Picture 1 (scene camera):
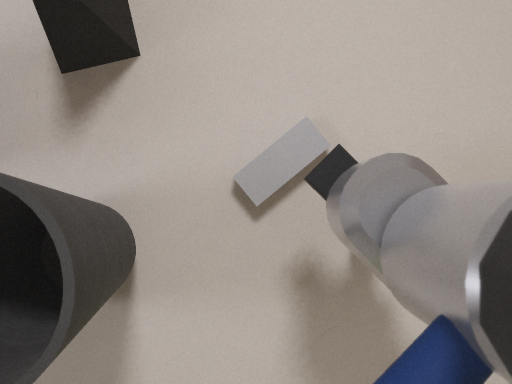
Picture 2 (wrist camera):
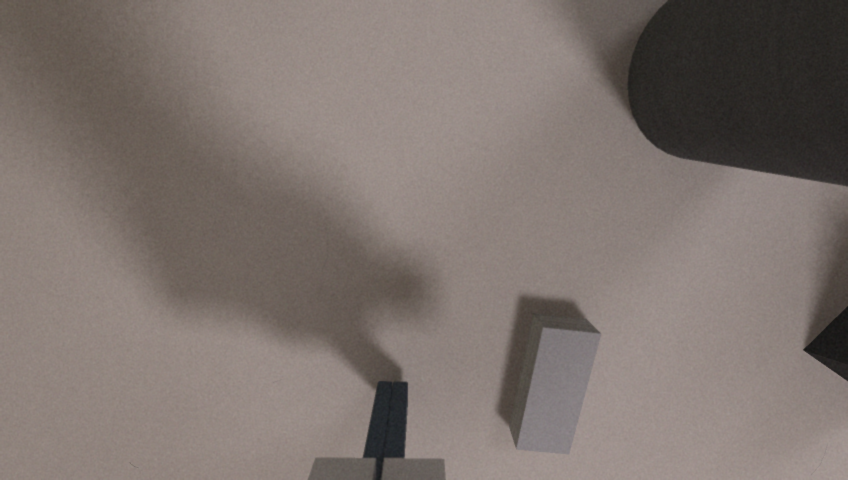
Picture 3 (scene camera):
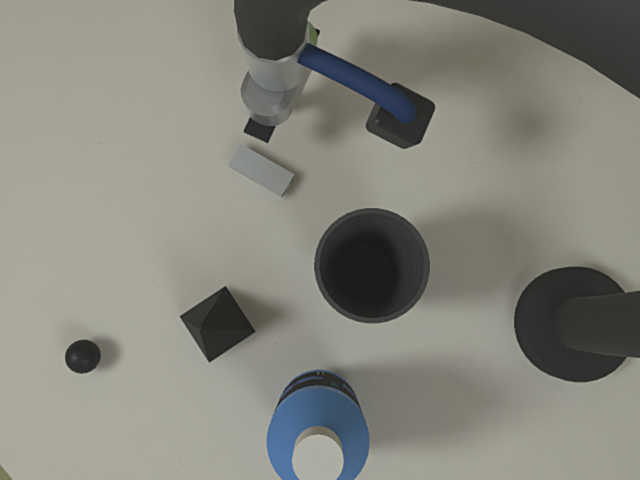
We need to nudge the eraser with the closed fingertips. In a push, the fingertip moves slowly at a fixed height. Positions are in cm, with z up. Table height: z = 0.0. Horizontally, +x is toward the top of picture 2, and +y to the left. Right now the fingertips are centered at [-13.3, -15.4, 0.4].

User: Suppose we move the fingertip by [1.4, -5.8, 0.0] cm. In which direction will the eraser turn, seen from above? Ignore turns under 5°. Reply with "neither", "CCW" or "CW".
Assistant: CW
